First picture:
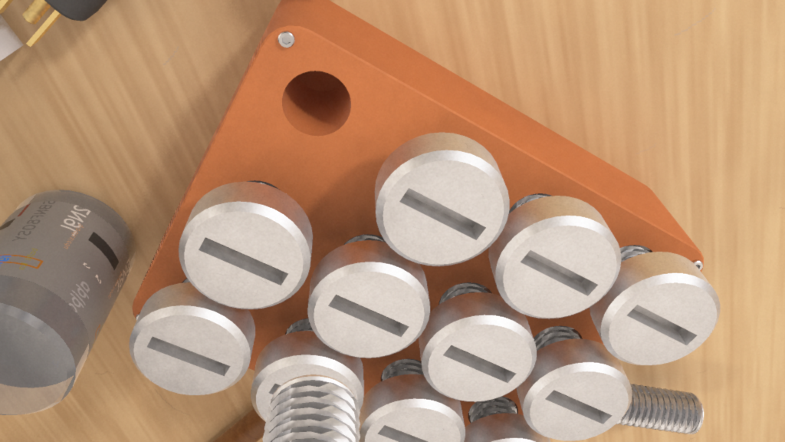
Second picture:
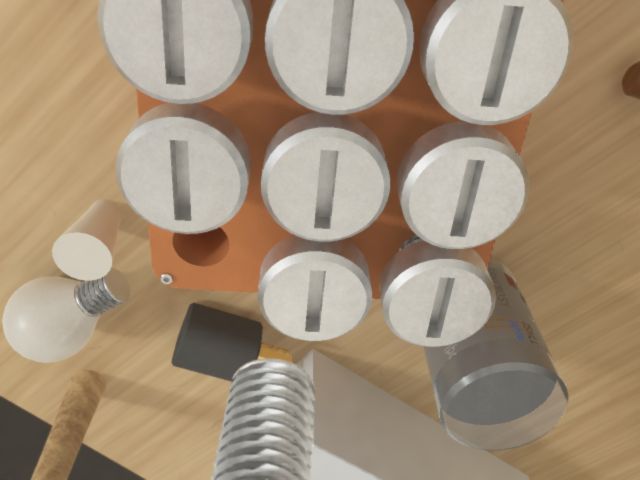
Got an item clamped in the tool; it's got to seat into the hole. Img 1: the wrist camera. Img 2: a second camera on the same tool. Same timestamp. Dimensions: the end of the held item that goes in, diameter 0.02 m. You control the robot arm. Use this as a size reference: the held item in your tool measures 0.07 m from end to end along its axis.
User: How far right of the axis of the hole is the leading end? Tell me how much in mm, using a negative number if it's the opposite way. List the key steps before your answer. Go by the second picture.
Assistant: Leading end at (273,386), hole at (200,243)
Gap along the axis ≈ 86.6 mm
Pushed straight in, it lands at (284,201)
Its miss has a component of 75.5 px right
Scale that way ≈ 2.8 px/mm
Offset = 75.5 / 2.8 = 27.0 mm
=> 27.0
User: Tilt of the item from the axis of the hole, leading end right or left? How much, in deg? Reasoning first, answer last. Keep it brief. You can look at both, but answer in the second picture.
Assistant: Leading end at (273,386)
20 mm back along its center line: (263,461)
If it were straight, that would be at (268,459)
The difference has a component of 4.4 px left
At about 4.86 px/mm, that's 4.4 / 4.86 = 0.9 mm
Its tail end leans asin(0.9 / 20) = 3° that way, so its leading end points right
=> 3° right
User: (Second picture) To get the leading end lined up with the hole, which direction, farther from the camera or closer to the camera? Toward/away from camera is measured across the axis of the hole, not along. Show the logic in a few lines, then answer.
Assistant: The second picture: leading end at (273,386), hole at (200,243)
The first picture: leading end at (314,406), hole at (316,104)
Let g be the gap along the axis, d the offset away from the second picture's camera, and s the offset to the right in the second picture
s ≈ 26.9 mm
In the second picture it looks 27.9 mm out along the axis: 0.57 g + 0.81 d - 0.09 s = 27.9
In the first picture it looks 64.4 mm out along the axis: 0.37 g - 0.44 d + 0.82 s = 64.4
Solving: g = 86.5 mm, d = -23.5 mm
=> Farther
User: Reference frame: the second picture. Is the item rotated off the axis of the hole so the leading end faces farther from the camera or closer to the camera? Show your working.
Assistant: Leading end at (273,386)
20 mm back along its center line: (263,461)
If it were straight, that would be at (268,459)
The difference has a component of 2.3 px farther from the camera
At about 3.14 px/mm, that's 2.3 / 3.14 = 0.7 mm
Its tail end leans asin(0.7 / 20) = 2° that way, so its leading end points closer to the camera
=> Closer
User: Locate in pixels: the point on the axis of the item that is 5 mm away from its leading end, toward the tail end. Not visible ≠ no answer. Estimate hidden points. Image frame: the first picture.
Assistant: (312,423)
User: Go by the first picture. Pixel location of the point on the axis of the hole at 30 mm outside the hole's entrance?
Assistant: (310,146)
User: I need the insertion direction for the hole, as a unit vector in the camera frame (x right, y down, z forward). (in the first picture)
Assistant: [-0.04, -0.52, 0.85]
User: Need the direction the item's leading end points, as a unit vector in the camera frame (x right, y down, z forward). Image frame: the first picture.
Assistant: [-0.04, -0.47, 0.88]
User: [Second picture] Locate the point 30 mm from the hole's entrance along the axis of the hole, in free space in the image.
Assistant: (187,294)
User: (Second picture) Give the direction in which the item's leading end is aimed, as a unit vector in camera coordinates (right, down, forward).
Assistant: [0.04, -0.57, 0.82]
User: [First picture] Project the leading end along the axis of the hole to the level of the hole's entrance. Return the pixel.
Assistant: (328,207)
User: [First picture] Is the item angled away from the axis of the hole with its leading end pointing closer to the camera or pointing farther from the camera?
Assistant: Farther
